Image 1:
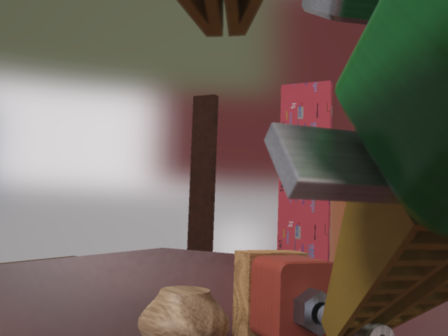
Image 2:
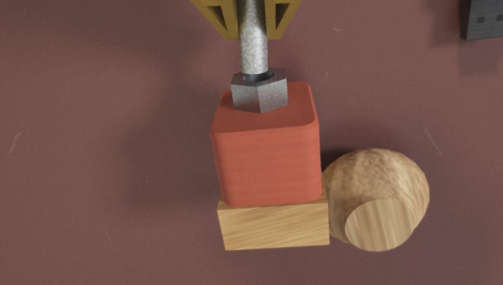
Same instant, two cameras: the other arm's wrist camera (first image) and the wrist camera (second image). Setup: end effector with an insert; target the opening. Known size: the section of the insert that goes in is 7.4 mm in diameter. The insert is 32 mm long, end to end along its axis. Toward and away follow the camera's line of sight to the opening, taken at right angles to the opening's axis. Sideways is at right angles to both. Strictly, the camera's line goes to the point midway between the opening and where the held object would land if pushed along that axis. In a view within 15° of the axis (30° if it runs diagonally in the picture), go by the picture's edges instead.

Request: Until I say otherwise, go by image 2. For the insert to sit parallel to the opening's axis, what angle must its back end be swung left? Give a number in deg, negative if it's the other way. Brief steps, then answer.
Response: Tip at (254, 70)
10 mm back along its center line: (252, 31)
If it were straight, that would be at (249, 32)
The difference has a component of 3.3 px right
At about 3.91 px/mm, that's 3.3 / 3.91 = 0.8 mm
Its back end leans asin(0.8 / 10) = 5° that way, so its tip points left
Answer: +5
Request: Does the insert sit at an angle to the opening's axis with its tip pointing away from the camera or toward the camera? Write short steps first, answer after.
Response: Tip at (254, 70)
10 mm back along its center line: (252, 31)
If it were straight, that would be at (249, 32)
The difference has a component of 0.3 px away from the camera
At about 0.83 px/mm, that's 0.3 / 0.83 = 0.4 mm
Its back end leans asin(0.4 / 10) = 2° that way, so its tip points toward the camera
Answer: Toward
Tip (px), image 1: (326, 314)
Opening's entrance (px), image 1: (320, 313)
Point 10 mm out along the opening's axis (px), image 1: (337, 319)
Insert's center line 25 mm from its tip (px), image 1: (368, 334)
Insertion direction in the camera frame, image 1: [-0.43, 0.06, 0.90]
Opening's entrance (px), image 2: (258, 76)
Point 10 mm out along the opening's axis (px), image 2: (254, 38)
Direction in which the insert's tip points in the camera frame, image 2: [0.04, 0.90, 0.44]
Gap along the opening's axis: 1.8 mm
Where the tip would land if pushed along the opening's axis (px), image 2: (254, 76)
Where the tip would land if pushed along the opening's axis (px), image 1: (323, 313)
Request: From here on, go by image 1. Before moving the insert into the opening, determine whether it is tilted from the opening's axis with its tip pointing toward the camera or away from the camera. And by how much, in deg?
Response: Away, 4°
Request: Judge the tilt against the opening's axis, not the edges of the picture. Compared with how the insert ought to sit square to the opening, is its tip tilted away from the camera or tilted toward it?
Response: Away from the camera
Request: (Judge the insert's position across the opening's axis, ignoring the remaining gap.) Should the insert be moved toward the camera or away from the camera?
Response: toward the camera
